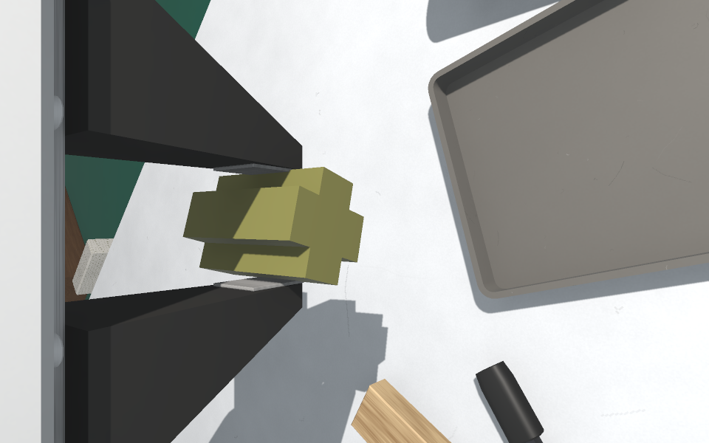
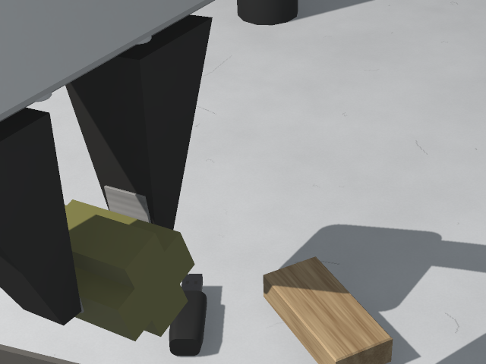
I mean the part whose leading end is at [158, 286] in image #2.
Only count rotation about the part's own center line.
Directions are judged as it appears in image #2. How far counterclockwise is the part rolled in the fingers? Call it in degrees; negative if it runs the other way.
15
